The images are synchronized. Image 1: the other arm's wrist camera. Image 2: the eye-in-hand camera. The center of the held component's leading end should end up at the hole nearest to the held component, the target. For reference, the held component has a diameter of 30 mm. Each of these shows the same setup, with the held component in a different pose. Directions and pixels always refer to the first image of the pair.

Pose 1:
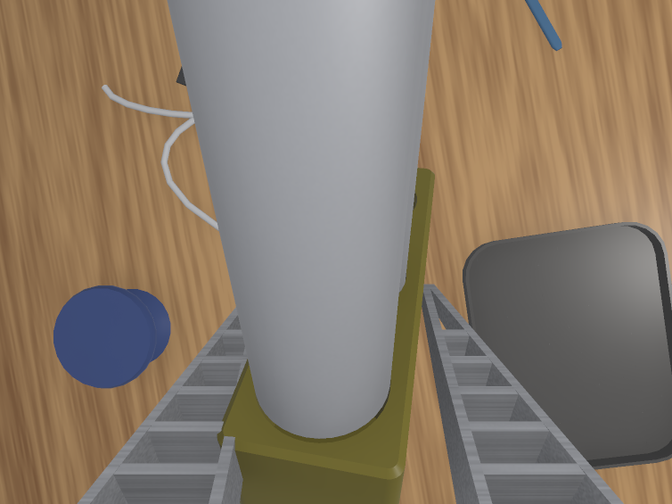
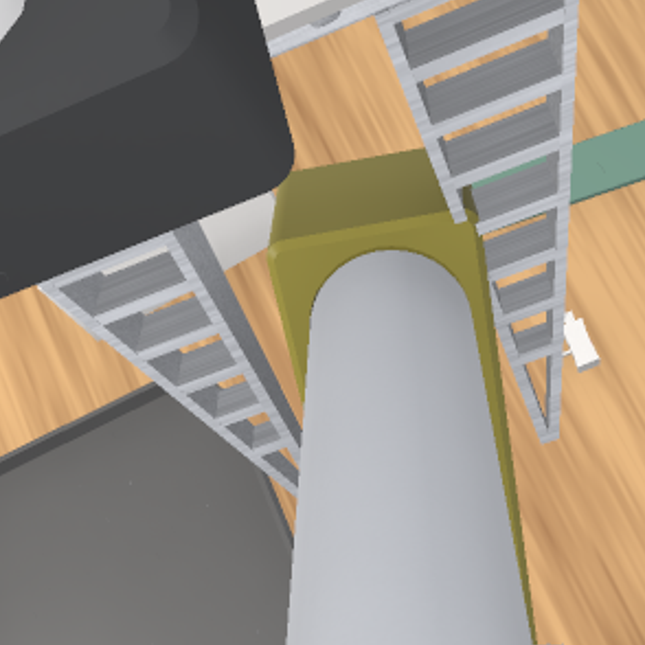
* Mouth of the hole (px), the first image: (322, 379)
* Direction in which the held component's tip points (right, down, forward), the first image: [0.02, 0.74, 0.67]
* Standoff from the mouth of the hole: 1.5 mm

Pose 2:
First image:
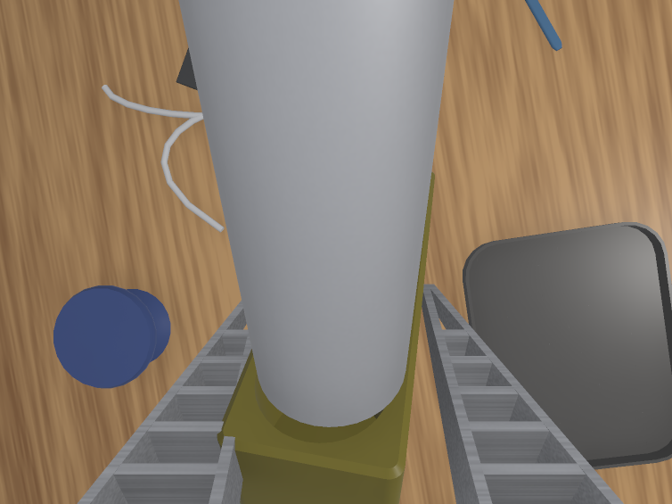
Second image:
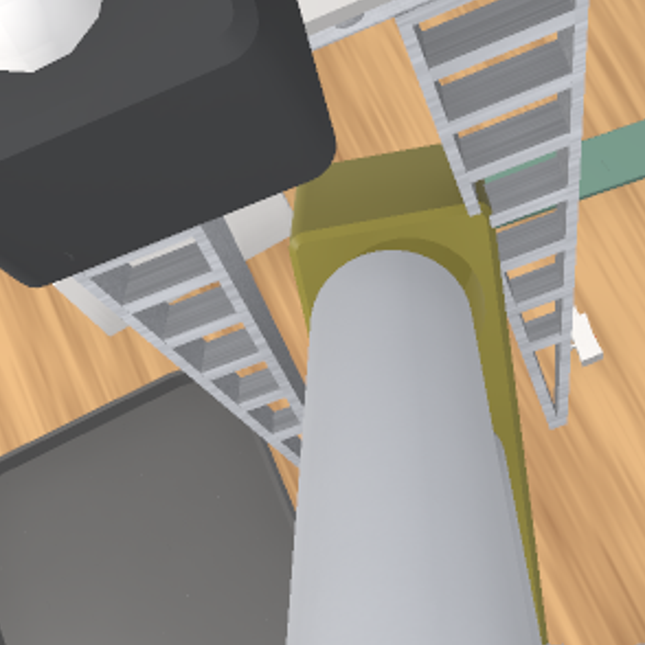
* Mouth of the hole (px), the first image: (322, 379)
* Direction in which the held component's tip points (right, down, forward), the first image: [0.02, 0.74, 0.67]
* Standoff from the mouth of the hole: 12.0 mm
